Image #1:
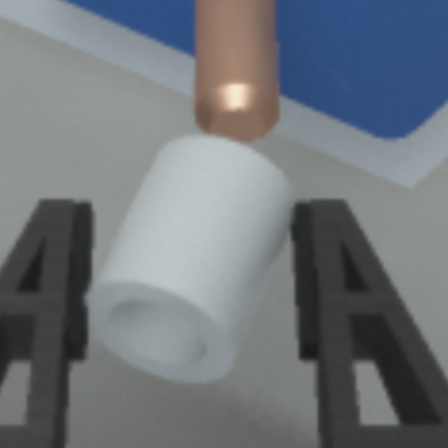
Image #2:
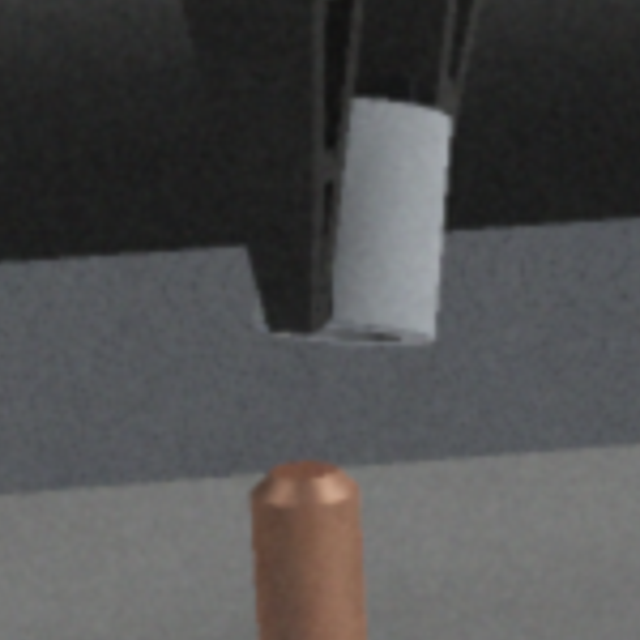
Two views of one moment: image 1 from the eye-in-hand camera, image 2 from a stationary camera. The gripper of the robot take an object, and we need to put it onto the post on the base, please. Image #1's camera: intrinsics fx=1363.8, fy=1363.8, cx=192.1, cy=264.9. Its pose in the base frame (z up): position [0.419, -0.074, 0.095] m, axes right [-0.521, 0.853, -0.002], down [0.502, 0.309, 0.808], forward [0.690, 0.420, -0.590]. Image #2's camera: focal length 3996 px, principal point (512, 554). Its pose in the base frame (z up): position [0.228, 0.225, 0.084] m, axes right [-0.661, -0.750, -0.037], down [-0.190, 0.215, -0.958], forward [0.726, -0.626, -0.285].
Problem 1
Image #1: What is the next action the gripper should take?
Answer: Tilt the object's tail end 20° to the right, pivoting on its leading end. Shift the object 1.5 mm to the right and 4.3 mm away from the viewer. Then guide it straight on.
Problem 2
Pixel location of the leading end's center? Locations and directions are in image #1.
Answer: (225, 187)
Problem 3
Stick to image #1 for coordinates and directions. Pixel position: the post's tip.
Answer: (237, 126)
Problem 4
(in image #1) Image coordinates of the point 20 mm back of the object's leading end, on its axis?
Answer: (162, 322)
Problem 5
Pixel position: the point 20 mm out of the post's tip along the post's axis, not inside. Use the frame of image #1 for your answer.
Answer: (240, 256)
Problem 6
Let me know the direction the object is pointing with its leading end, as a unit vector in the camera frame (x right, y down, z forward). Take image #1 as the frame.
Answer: [0.35, -0.75, 0.55]
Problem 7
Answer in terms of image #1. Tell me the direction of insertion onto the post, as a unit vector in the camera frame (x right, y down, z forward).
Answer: [0.00, -0.81, 0.59]
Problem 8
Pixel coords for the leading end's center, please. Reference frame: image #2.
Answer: (344, 334)
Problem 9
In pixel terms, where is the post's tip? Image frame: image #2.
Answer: (303, 470)
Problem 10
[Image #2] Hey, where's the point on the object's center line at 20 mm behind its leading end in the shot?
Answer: (359, 128)
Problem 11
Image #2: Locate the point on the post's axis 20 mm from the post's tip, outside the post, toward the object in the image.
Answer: (292, 268)
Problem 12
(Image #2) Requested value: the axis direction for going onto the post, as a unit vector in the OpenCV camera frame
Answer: [0.04, 0.96, 0.28]
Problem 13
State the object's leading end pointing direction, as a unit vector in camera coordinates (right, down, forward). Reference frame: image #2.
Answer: [-0.07, 1.00, -0.05]
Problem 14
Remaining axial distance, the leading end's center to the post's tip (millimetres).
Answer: 13.2 mm
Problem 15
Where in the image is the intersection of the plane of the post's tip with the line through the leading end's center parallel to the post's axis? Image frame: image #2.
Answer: (350, 467)
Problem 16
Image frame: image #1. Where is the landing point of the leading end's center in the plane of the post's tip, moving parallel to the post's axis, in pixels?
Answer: (224, 102)
